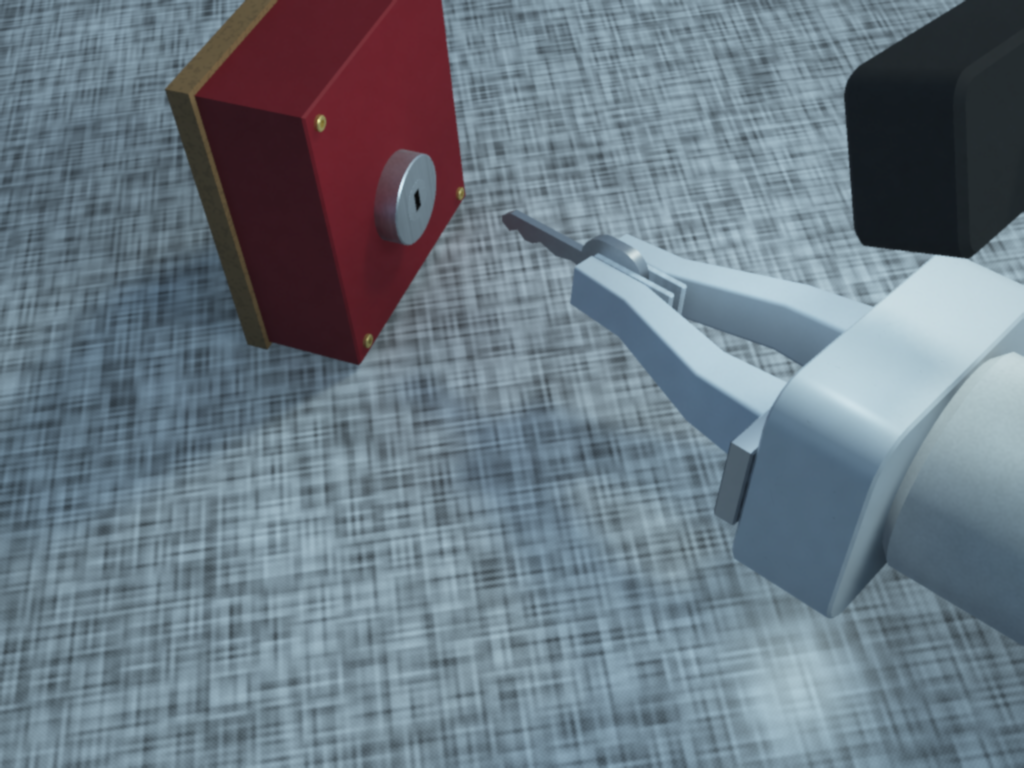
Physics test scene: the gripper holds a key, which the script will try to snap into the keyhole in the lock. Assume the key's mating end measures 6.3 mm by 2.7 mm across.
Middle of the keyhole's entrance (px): [417, 200]
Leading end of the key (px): [505, 216]
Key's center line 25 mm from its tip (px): [573, 253]
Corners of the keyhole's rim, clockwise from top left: [418, 187], [420, 205], [416, 212], [413, 194]
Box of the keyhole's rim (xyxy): [413, 187, 420, 212]
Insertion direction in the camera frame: [-0.93, -0.24, 0.29]
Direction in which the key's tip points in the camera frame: [-0.75, -0.47, 0.47]
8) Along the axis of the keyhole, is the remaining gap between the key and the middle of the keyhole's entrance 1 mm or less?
No
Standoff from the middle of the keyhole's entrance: 27.8 mm
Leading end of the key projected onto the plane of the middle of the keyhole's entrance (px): [416, 197]
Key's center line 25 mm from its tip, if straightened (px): [588, 234]
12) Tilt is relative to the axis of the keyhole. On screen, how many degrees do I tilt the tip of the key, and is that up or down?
13.6°, down
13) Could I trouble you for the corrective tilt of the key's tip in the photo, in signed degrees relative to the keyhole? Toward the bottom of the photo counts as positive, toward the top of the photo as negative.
+13.6°
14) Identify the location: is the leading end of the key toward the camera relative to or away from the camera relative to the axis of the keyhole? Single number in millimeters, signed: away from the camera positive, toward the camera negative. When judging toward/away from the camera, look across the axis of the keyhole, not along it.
-0.9
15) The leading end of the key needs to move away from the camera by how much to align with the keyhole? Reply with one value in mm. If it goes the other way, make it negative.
0.9
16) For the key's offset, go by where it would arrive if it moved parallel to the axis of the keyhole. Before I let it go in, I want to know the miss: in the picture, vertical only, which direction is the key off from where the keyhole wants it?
Up
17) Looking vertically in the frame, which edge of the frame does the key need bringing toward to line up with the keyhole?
The bottom edge
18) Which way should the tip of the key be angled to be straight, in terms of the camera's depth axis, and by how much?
Toward the camera, 14.0°
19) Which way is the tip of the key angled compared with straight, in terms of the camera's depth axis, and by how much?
Away from the camera, 14.0°
